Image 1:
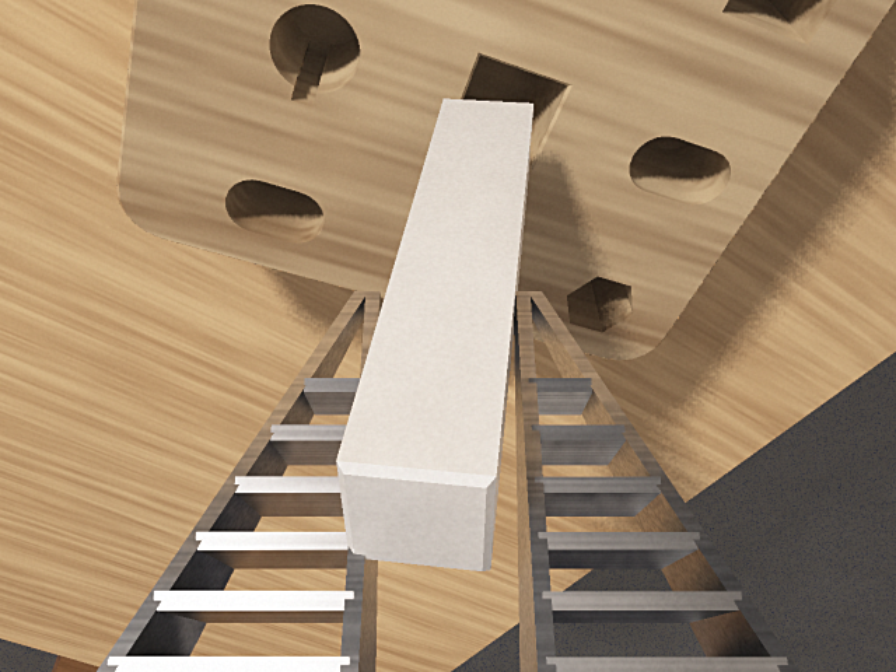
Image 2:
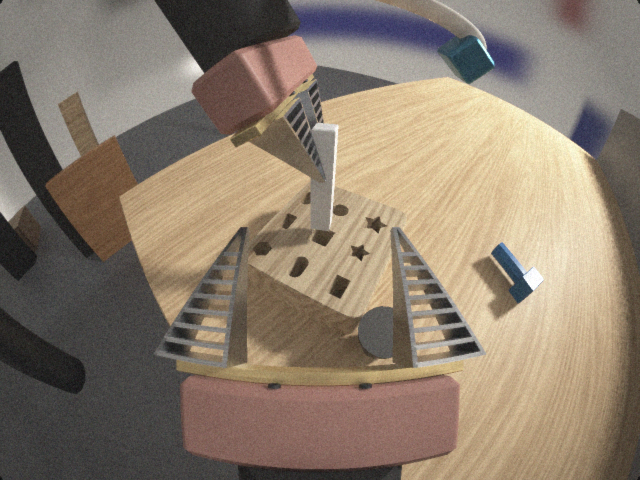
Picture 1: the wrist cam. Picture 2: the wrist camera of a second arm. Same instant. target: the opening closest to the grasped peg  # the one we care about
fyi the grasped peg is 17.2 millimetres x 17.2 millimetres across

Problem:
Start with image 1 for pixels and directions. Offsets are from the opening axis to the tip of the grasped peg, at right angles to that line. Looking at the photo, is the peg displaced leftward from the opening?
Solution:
Yes

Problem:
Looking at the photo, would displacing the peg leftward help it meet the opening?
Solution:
No

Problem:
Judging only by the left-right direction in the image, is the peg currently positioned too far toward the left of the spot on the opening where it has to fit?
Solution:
Yes

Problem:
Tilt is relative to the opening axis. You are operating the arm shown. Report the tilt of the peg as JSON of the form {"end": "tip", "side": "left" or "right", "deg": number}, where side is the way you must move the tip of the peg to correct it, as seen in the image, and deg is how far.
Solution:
{"end": "tip", "side": "left", "deg": 7}

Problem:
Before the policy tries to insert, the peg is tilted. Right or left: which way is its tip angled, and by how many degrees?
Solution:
Right, 7 degrees

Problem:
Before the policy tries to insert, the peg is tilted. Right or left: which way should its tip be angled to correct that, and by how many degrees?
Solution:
Left, 7 degrees

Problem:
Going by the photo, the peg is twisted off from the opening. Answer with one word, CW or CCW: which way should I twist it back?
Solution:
CW

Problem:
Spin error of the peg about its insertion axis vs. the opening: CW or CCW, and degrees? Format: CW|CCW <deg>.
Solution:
CCW 19
